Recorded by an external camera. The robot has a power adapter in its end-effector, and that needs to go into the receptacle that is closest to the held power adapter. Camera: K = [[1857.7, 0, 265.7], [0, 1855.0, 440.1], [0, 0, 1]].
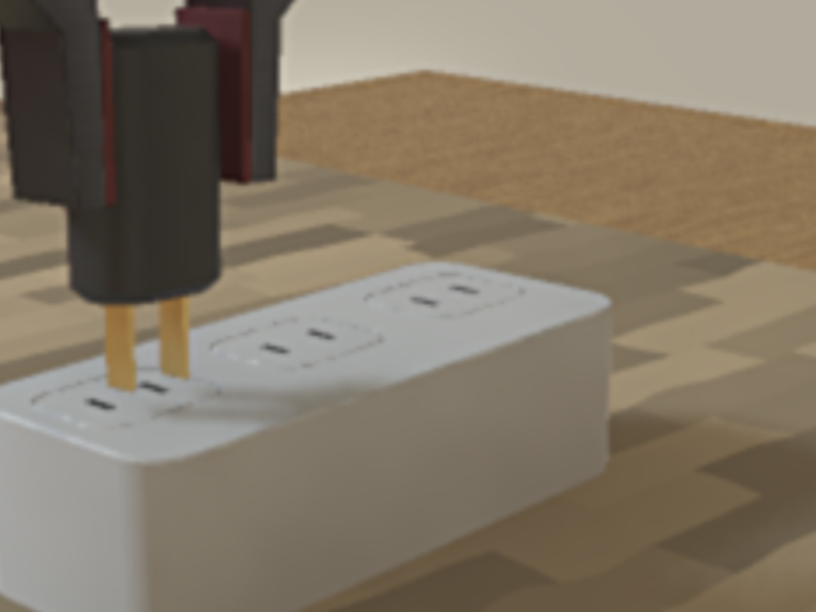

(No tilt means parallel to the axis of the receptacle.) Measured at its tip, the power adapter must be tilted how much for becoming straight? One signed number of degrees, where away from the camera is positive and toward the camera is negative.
+4°
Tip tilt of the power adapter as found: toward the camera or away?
As found, the tip is tilted 4° toward the camera.
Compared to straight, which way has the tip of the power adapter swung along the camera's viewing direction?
Toward the camera
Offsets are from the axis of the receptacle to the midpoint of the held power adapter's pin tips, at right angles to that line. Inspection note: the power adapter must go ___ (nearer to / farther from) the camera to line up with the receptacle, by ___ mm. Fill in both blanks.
Farther from, 4.3 mm
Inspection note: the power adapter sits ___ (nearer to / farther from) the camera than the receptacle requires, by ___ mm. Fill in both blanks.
Nearer to, 4.3 mm
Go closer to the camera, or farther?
Farther.
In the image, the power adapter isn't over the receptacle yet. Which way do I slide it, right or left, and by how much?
Left, 4.0 mm
